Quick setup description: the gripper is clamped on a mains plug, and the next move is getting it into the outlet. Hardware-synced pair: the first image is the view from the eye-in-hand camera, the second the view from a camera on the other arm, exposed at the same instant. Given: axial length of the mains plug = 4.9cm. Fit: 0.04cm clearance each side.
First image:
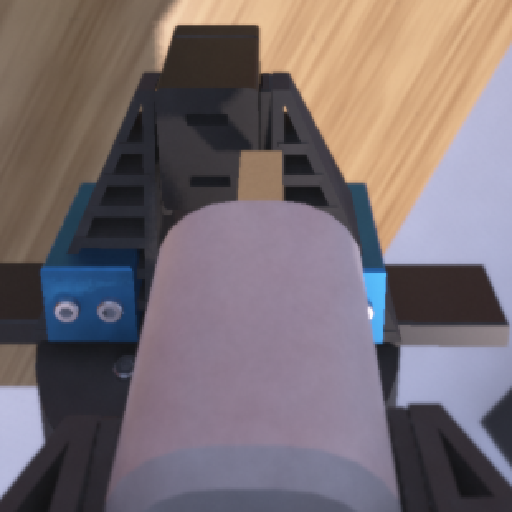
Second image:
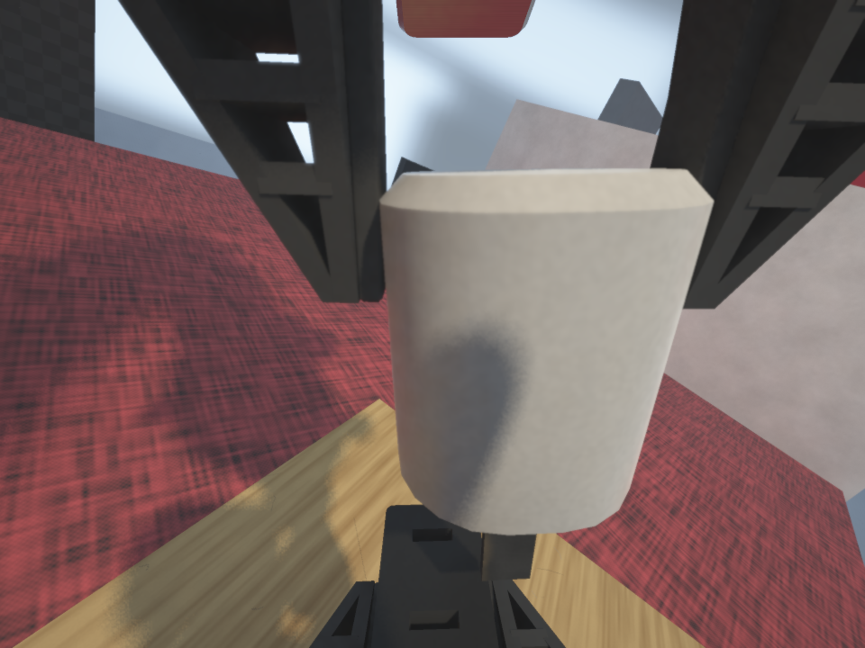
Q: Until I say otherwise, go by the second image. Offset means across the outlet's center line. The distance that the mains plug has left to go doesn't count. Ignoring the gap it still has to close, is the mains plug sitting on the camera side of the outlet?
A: No
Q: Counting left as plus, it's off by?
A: -9.3 mm
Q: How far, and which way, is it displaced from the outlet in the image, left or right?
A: 9.3 mm right
